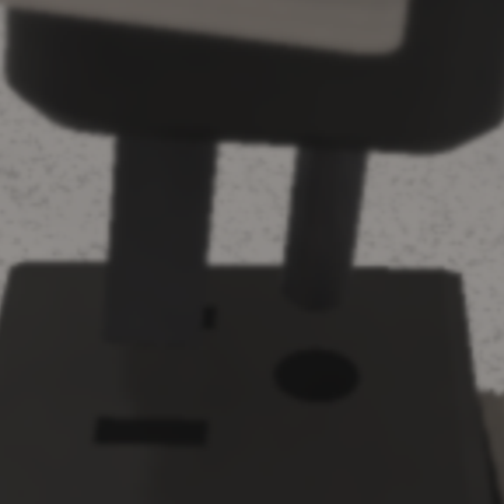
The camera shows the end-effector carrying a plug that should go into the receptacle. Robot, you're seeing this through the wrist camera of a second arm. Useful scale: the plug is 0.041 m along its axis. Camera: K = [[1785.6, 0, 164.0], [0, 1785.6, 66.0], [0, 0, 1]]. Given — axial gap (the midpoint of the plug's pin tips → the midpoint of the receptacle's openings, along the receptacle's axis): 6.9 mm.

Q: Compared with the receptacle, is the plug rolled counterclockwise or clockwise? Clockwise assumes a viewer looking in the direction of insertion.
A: counterclockwise
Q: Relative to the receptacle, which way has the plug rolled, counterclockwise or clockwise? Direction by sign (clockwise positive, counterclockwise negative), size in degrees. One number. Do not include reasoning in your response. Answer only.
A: -4
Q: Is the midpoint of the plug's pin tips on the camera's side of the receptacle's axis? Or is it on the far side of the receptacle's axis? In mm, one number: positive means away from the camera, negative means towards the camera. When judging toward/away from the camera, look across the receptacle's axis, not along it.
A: 0.2
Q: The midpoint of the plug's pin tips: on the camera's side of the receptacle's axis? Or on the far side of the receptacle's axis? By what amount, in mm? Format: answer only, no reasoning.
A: far side, 0.2 mm
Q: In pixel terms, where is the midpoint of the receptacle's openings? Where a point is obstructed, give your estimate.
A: x=231, y=373
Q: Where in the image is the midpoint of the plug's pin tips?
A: x=227, y=290
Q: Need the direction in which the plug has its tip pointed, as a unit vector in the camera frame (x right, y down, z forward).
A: [-0.07, 0.89, 0.46]
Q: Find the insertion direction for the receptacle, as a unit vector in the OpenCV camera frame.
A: [0.03, 0.88, 0.48]
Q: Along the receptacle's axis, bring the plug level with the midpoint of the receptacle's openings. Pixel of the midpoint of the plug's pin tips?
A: x=228, y=371
